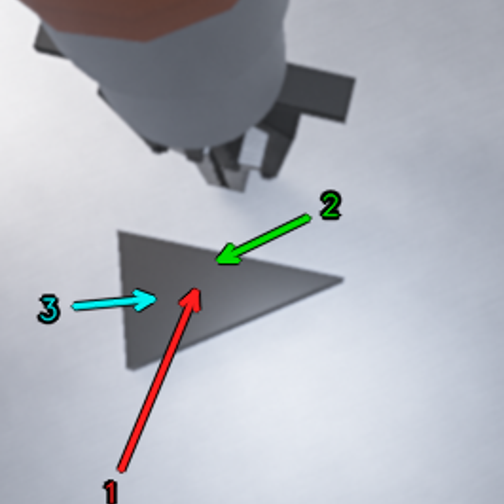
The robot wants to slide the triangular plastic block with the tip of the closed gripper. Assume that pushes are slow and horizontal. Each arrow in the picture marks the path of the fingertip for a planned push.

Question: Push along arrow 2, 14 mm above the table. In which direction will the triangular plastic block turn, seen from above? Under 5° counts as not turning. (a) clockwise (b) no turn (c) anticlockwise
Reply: b
